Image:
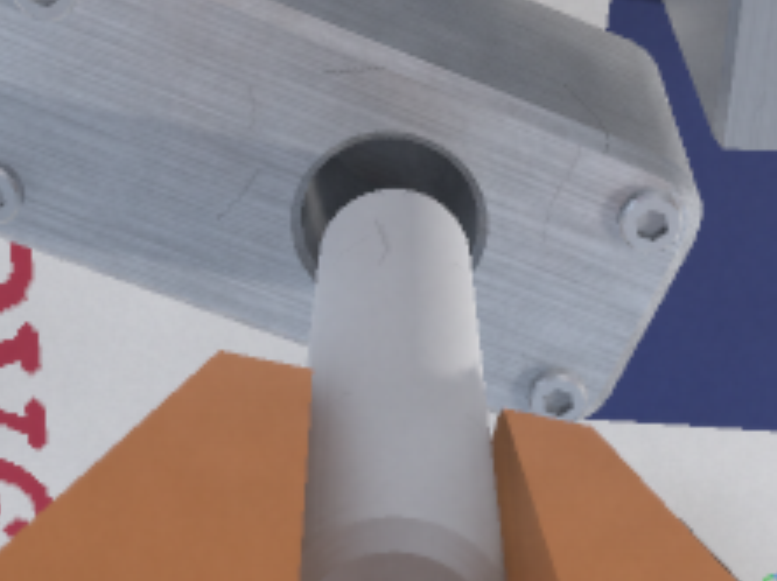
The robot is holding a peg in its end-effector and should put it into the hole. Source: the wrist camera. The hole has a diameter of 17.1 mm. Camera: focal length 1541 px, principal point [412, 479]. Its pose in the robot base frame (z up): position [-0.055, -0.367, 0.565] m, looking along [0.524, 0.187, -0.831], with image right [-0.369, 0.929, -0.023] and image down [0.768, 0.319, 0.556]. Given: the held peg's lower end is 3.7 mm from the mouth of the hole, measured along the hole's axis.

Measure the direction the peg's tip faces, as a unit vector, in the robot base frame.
[0.08, 0.00, -1.00]

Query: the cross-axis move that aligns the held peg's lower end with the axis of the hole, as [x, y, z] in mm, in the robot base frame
[-1.0, -1.1, 0.0]

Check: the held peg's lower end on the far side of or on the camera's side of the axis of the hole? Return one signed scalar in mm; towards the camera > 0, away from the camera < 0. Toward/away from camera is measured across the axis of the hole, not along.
-1

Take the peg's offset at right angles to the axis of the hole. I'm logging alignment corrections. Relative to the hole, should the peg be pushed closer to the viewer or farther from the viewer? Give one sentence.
It should be pushed closer to the viewer.

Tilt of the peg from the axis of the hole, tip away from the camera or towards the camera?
Away

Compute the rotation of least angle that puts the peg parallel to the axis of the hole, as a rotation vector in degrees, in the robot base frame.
[0, 5, 0]
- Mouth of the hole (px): [389, 226]
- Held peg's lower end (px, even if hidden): [394, 255]
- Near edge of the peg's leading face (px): [399, 199]
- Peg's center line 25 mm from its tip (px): [394, 370]
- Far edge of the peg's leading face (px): [390, 309]
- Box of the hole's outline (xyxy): [300, 141, 478, 305]
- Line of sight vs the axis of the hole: 24.6 degrees
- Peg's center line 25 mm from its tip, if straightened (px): [384, 390]
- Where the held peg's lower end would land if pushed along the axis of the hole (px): [395, 238]
